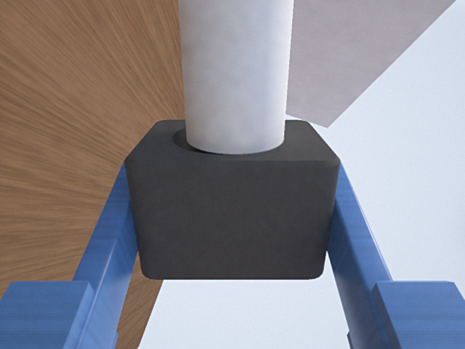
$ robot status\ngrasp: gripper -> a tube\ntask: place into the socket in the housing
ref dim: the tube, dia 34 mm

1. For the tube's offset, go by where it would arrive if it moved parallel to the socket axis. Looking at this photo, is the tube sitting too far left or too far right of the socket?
It's sitting too far right.

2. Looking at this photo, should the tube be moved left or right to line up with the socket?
It should be moved left.

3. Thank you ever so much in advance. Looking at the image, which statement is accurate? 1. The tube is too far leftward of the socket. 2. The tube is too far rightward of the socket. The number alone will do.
2

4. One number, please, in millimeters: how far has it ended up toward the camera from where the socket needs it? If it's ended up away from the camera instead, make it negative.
+2.0 mm
